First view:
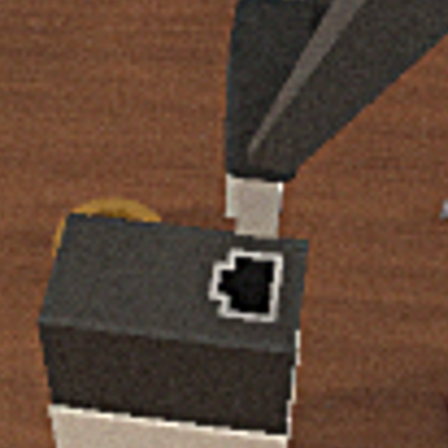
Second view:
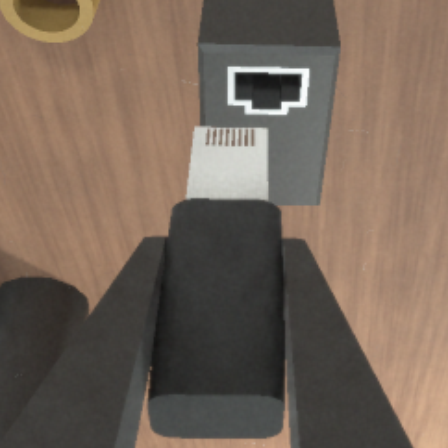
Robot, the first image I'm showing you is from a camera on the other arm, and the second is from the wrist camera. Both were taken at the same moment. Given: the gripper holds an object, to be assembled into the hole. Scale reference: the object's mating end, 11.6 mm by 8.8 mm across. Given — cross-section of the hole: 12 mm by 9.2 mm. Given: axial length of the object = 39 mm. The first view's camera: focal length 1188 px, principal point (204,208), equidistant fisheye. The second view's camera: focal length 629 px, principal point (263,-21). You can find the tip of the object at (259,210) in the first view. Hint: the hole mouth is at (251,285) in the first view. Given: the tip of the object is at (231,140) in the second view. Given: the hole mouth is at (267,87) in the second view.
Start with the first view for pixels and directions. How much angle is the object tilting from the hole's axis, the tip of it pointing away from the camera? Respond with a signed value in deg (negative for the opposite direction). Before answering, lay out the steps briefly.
Tip at (259,210)
30 mm back along its center line: (268,77)
If it were straight, that would be at (268,77)
The difference has a component of 0.0 px nearer to the camera
At about 4.59 px/mm, that's 0.0 / 4.59 = 0.0 mm
Its back end leans asin(0.0 / 30) = 0° that way
Final answer: 0
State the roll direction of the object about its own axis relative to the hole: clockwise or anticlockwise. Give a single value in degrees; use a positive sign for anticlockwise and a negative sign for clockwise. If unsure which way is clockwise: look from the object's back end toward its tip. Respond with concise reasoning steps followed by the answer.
Across its tip, its midline runs from (233,207) to (286,213)
Matched to the hole, that would run from (233,207) to (286,213)
So it's rolled about 0°
Final answer: 0
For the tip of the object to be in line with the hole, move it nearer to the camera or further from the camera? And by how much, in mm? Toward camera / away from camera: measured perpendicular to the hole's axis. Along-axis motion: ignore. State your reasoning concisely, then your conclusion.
The first view: tip at (259,210), hole at (251,285)
The second view: tip at (231,140), hole at (267,87)
Let g be the gap along the axis, d the offset away from the first view's camera, and s the offset to the right in the first view
s ≈ 0.5 mm
In the first view it looks 12.4 mm out along the axis: 0.61 g + 0.79 d = 12.4
In the second view it looks -6.0 mm across the axis (right is positive): -1.0 d - 0.02 s = -6.0
Solving: g = 12.6 mm, d = 6.0 mm
Final answer: Nearer, 6.0 mm
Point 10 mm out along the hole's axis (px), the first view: (254,248)
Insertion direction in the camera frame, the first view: [-0.01, 0.66, 0.76]
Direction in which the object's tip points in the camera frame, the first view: [-0.01, 0.66, 0.76]
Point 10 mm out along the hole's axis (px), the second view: (268,129)
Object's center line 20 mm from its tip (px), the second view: (225,254)
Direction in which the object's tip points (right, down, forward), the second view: [0.00, -0.56, 0.83]
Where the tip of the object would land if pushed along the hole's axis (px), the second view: (233,85)
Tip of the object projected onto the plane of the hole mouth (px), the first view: (256,258)
